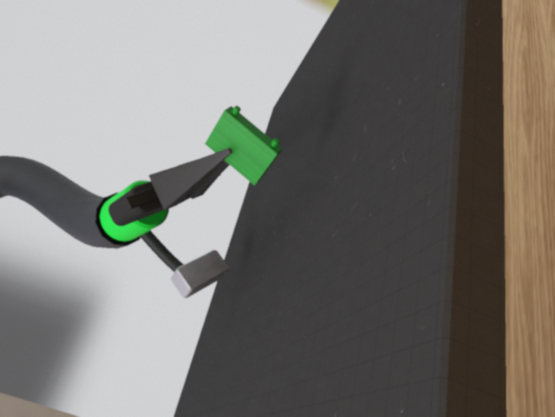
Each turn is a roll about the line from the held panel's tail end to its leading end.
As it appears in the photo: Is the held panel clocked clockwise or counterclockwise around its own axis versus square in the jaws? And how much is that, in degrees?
counterclockwise, 16.7 degrees
